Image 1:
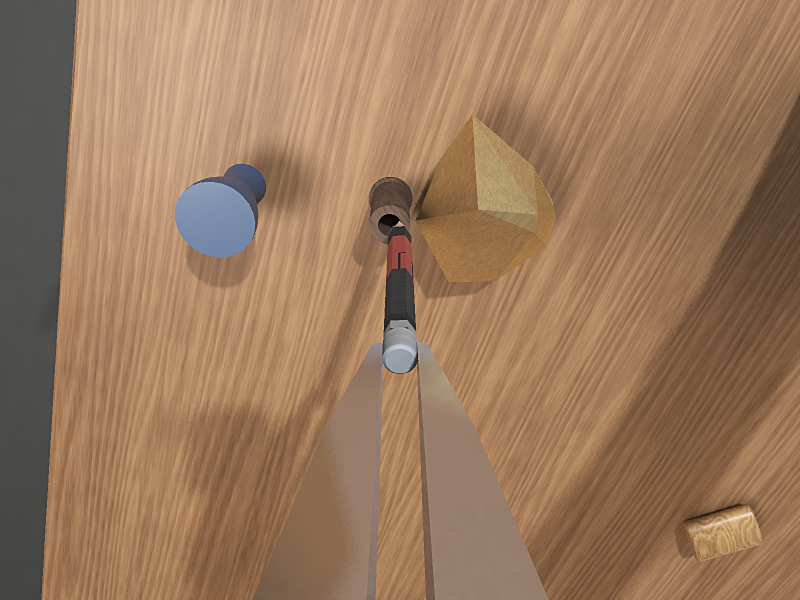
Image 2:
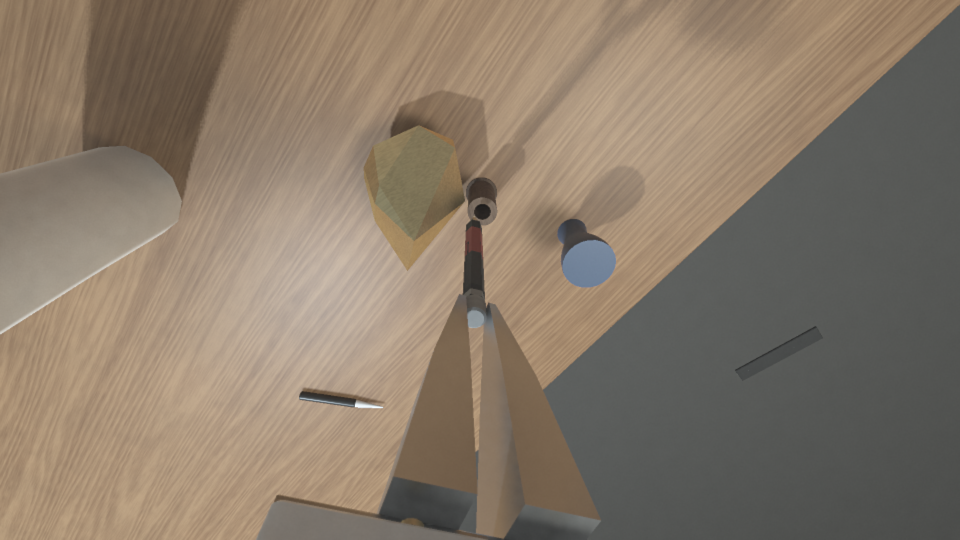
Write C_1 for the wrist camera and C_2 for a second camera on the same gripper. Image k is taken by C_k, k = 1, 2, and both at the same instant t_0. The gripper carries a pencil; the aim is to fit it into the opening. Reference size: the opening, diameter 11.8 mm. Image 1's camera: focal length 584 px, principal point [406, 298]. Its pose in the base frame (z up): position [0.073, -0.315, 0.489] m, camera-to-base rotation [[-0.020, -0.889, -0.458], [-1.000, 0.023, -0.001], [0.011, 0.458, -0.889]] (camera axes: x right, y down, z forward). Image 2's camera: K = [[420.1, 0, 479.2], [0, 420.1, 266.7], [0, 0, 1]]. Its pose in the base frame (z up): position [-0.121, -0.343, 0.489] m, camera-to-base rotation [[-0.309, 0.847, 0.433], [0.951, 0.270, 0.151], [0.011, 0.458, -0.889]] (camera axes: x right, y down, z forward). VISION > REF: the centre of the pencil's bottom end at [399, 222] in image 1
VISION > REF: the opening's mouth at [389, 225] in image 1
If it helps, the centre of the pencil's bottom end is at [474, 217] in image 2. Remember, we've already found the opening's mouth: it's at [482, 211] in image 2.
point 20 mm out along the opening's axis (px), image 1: [389, 239]
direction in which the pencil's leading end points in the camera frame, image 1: [-0.01, -0.46, 0.89]
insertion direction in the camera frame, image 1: [-0.01, -0.46, 0.89]
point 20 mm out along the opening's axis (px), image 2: [482, 222]
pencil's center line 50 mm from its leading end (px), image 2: [474, 247]
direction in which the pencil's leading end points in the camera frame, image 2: [-0.01, -0.46, 0.89]
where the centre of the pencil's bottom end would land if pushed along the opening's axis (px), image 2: [474, 214]
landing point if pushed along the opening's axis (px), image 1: [399, 218]
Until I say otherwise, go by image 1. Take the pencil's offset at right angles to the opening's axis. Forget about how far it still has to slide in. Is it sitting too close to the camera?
Yes
